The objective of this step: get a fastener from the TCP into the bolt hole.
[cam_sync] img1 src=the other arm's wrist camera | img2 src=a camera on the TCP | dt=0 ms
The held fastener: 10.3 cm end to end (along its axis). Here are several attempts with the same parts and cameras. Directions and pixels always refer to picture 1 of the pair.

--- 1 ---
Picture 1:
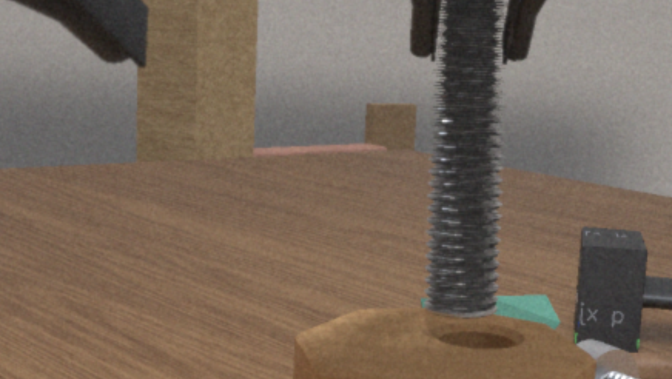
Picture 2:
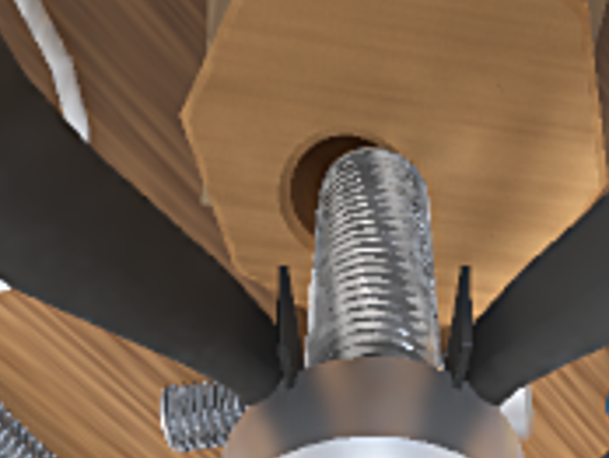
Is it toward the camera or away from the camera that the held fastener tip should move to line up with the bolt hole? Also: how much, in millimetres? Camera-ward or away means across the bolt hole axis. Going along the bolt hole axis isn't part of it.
Away, 3.2 mm
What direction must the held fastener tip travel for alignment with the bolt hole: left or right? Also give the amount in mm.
Right, 5.0 mm
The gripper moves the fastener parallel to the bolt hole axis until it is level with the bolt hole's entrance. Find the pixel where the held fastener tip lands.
[459, 337]
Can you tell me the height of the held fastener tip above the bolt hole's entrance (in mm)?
7.4 mm

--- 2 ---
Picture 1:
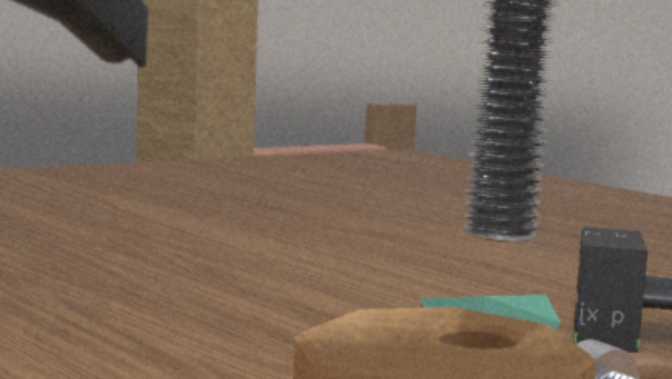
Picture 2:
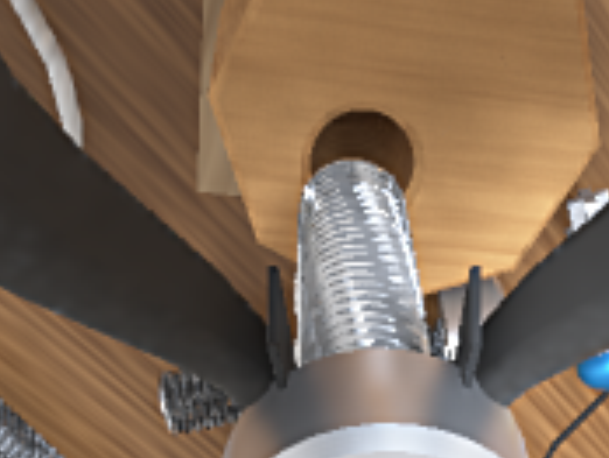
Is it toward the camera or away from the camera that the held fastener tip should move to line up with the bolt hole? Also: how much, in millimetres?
Away, 1.6 mm
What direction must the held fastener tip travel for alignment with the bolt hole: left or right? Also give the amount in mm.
Left, 3.9 mm
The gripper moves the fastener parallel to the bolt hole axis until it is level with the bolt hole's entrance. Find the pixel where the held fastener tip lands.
[492, 338]
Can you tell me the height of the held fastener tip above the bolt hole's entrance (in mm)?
28.0 mm

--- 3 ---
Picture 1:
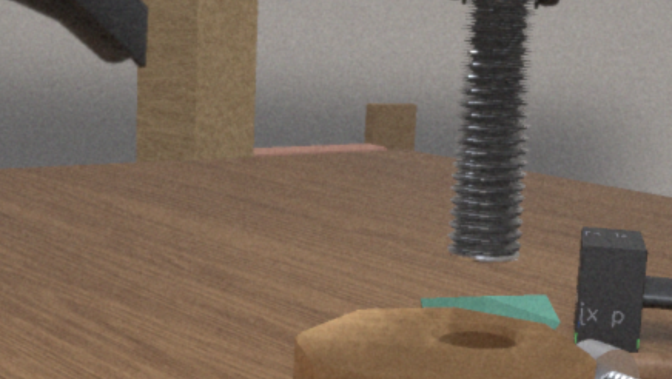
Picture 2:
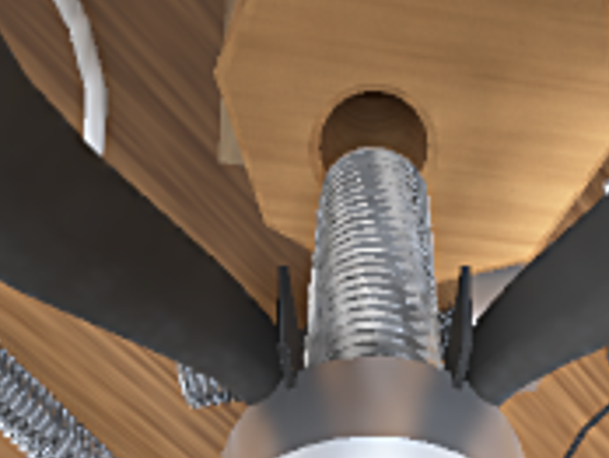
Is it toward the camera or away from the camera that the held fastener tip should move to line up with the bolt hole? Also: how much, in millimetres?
0.0 mm
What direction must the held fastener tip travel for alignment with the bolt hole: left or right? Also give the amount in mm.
0.0 mm
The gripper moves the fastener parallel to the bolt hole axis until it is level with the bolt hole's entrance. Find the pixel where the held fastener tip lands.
[478, 335]
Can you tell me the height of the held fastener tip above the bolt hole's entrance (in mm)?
22.0 mm

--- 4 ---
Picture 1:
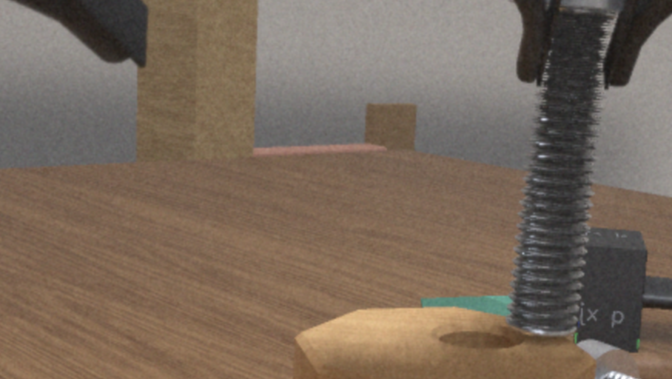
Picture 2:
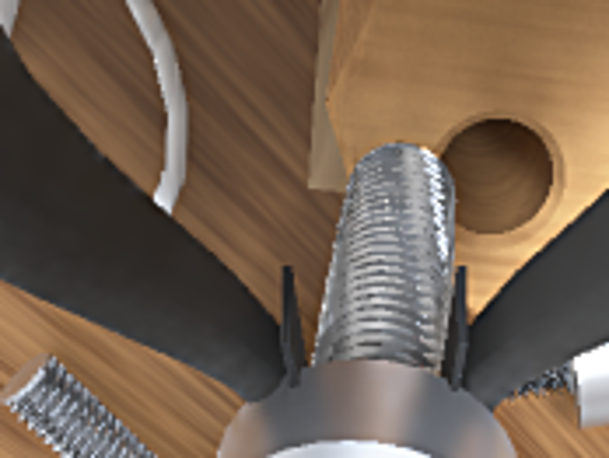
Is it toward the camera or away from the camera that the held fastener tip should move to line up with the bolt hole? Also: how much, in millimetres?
Toward, 3.2 mm
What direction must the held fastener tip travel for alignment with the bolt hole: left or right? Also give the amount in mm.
Left, 16.7 mm
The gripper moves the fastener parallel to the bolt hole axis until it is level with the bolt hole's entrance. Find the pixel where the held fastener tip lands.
[539, 336]
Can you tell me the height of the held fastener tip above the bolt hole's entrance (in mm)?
2.5 mm

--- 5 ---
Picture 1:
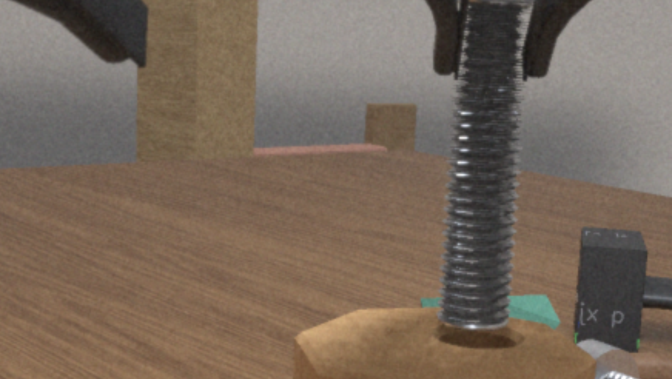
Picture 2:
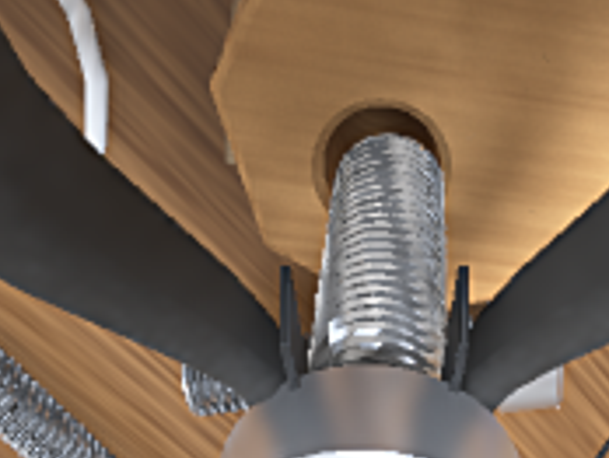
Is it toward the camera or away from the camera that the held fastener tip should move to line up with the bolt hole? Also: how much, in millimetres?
Toward, 1.1 mm
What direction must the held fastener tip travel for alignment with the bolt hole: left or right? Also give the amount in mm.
Right, 1.6 mm
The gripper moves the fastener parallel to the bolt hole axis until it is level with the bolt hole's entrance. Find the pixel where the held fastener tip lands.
[472, 333]
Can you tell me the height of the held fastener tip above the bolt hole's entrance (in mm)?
3.3 mm

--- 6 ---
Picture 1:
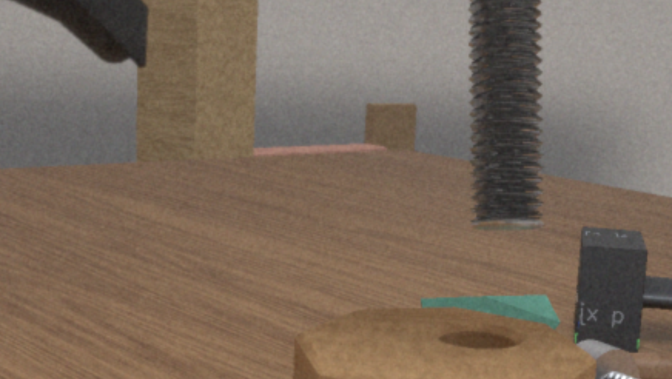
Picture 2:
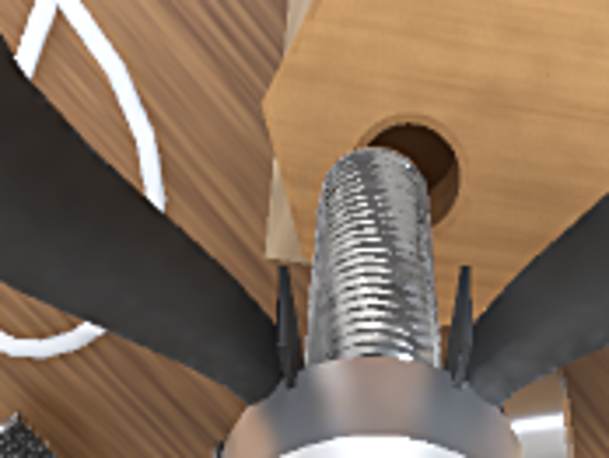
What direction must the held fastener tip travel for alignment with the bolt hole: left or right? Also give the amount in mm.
Left, 5.7 mm
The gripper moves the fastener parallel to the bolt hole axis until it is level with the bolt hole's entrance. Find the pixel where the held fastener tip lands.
[499, 336]
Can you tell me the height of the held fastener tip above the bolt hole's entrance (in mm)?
29.9 mm
